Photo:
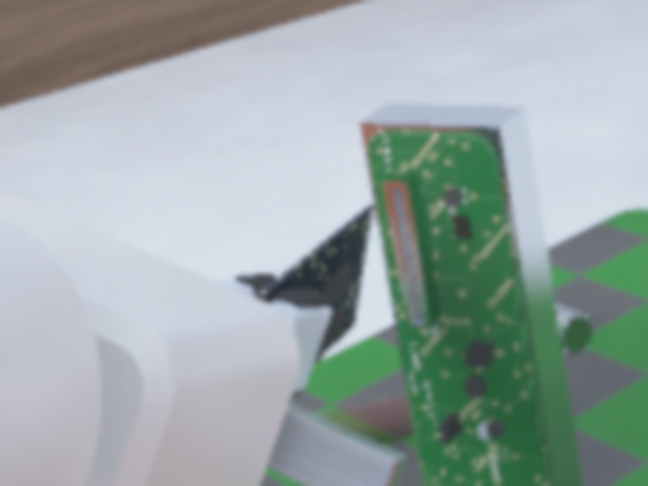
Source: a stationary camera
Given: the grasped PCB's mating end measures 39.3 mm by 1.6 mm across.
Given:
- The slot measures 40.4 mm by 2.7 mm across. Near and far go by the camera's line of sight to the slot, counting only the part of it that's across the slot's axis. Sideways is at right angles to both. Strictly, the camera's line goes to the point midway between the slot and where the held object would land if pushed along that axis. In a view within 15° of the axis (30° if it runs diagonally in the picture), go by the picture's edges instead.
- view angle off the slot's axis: 40°
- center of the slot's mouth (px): (406, 256)
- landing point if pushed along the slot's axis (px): (398, 235)
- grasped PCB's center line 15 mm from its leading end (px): (333, 290)
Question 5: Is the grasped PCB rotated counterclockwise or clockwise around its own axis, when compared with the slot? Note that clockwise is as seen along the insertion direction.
clockwise
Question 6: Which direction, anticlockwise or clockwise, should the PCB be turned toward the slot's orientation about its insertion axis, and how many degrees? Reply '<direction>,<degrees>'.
anticlockwise,20
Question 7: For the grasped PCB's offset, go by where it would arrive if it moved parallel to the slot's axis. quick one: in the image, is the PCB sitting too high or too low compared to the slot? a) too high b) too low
a
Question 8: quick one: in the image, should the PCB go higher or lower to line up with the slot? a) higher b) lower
b
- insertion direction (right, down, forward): [0.43, -0.26, 0.87]
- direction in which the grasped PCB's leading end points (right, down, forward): [0.43, -0.26, 0.87]
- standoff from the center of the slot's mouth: 19.6 mm
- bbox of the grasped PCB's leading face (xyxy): [351, 203, 374, 326]
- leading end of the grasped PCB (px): (362, 265)
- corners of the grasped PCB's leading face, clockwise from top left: (369, 203), (374, 205), (355, 326), (351, 324)
